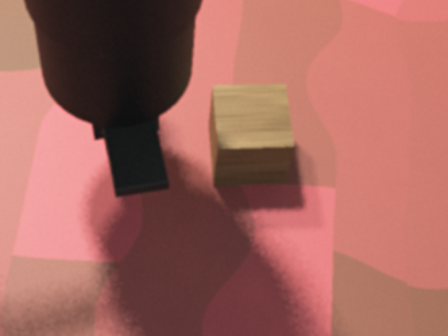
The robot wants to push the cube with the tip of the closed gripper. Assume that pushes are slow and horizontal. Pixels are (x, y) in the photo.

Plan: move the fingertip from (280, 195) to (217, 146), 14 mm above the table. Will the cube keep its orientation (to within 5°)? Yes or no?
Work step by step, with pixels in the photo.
In the photo, it goes mostly left.
The center of mass is at (249, 135).
The push's line passes below the center of mass.
Pushing left, below the center of mass, turns it clockwise.
Answer: No
